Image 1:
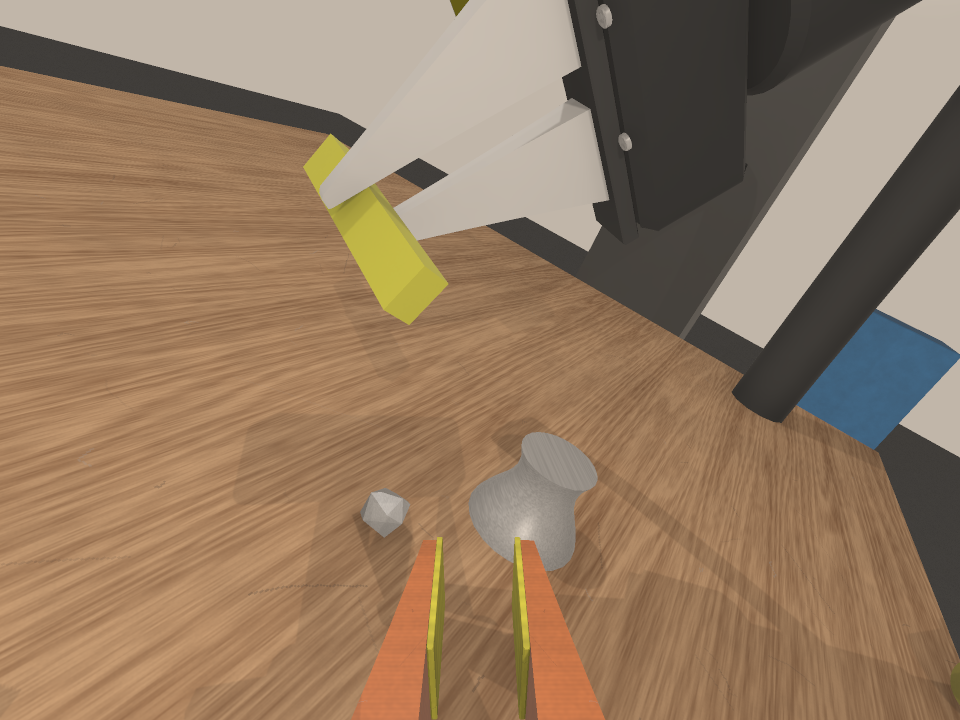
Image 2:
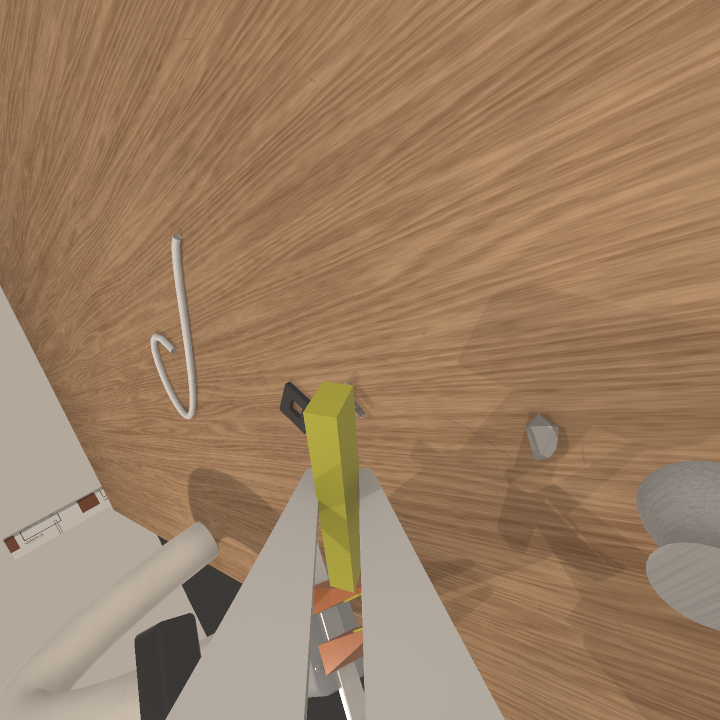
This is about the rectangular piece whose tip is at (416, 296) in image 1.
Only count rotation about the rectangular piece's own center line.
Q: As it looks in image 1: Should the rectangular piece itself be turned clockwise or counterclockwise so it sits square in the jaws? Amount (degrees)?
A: clockwise, 18°

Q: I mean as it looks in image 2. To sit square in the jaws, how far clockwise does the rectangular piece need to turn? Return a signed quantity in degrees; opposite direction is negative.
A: -18

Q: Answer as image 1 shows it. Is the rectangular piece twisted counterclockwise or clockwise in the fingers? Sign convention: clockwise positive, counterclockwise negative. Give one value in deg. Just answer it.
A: -18
